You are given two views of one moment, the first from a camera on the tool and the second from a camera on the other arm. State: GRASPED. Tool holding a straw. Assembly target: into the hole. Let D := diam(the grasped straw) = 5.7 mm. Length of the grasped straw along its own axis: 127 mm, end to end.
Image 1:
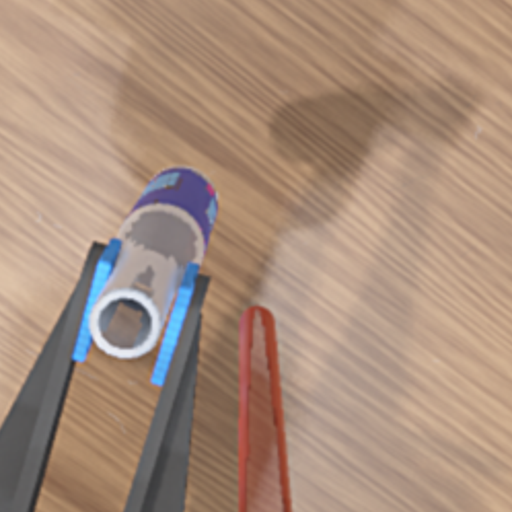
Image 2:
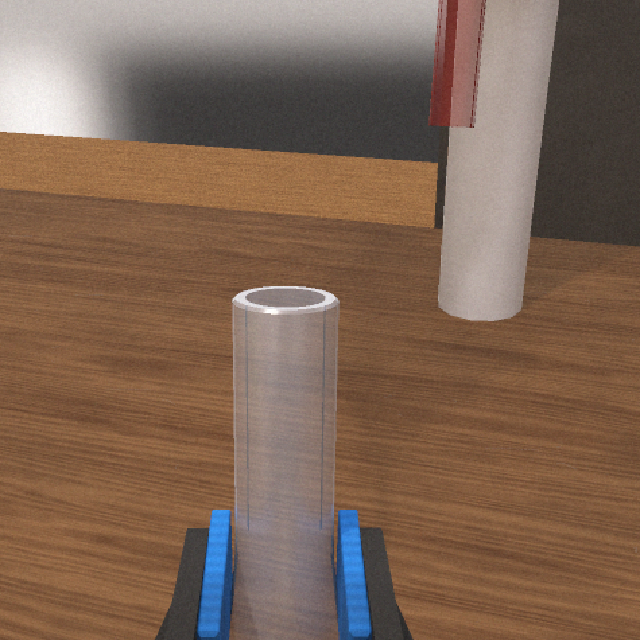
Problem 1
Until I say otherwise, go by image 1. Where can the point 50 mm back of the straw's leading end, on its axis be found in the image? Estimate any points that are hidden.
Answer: [261, 428]

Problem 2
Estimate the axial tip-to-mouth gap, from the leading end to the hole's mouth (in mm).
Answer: 19.2 mm

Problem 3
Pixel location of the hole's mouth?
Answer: [125, 323]

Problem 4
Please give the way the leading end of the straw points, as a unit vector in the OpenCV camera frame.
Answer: [-0.06, -0.24, 0.97]

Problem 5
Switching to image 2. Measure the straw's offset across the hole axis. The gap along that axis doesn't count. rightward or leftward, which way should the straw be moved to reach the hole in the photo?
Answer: leftward

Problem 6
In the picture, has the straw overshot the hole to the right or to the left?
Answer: It has overshot to the right.

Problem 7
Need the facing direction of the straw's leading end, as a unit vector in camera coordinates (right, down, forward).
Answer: [-0.05, 0.96, 0.27]

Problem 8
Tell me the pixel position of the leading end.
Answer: [451, 126]

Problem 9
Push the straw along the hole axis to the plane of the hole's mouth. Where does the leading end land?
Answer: [442, 275]

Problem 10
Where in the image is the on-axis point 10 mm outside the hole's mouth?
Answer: [286, 212]

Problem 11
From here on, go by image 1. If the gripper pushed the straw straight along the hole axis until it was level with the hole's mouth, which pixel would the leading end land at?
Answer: [260, 293]

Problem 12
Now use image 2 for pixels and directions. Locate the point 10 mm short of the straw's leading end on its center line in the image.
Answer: [458, 42]

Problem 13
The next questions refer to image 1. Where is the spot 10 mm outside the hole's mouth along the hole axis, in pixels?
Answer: [117, 339]

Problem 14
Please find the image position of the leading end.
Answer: [257, 322]

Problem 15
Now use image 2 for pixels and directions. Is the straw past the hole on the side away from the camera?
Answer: Yes

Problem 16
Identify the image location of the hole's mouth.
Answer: [285, 297]
